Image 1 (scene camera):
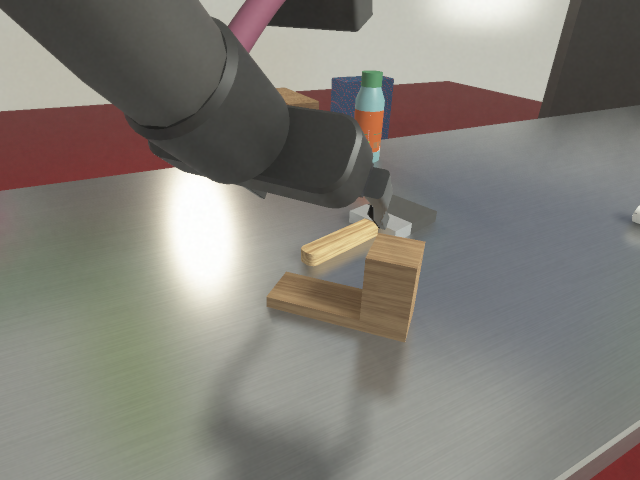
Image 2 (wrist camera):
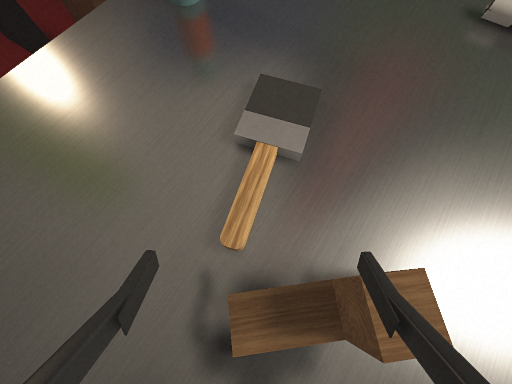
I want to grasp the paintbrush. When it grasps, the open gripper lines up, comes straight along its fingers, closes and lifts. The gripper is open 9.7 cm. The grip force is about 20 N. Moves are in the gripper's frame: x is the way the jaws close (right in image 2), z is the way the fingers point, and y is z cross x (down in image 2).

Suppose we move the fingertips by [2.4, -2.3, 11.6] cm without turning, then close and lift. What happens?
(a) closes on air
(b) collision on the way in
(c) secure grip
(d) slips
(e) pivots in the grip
c

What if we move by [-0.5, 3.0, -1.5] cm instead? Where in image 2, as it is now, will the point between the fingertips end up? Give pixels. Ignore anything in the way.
[246, 326]

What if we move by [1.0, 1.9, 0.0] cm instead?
[276, 286]

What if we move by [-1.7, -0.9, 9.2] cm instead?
[236, 166]

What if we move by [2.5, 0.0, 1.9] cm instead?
[302, 234]

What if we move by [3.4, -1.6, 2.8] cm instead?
[319, 201]

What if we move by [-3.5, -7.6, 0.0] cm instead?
[153, 87]

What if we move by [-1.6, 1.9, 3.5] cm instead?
[232, 240]

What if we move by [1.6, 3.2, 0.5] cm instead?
[286, 295]
